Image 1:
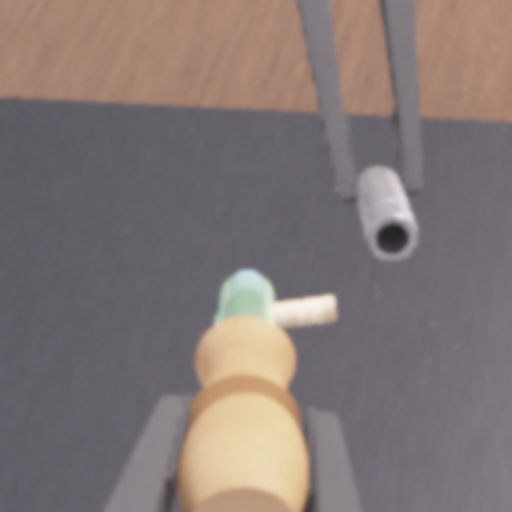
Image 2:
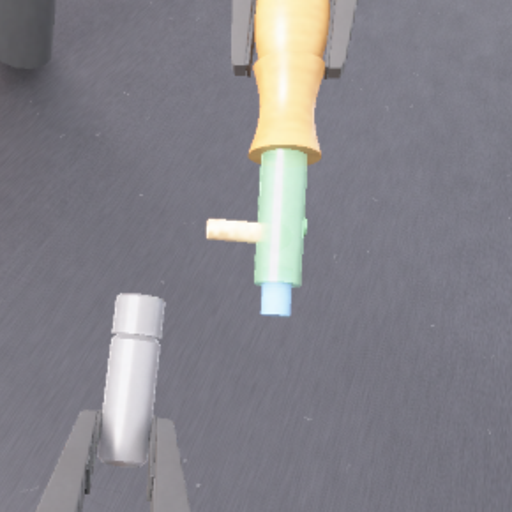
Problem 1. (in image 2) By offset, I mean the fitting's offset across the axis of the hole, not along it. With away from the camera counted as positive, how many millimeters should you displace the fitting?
-7.6 mm
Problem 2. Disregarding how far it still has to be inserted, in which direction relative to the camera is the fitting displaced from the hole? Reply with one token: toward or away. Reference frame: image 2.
away
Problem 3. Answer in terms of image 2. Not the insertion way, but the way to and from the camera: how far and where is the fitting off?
7.6 mm too far from the camera
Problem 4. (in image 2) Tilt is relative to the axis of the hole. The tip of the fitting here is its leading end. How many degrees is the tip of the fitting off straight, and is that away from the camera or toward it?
3°, away from the camera
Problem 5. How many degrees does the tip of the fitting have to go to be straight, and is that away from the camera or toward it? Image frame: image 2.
3°, toward the camera
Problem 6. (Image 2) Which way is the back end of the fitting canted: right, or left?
It's canted left.
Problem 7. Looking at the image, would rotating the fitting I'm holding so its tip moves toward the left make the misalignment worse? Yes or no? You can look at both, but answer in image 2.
No
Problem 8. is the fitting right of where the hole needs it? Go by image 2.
yes
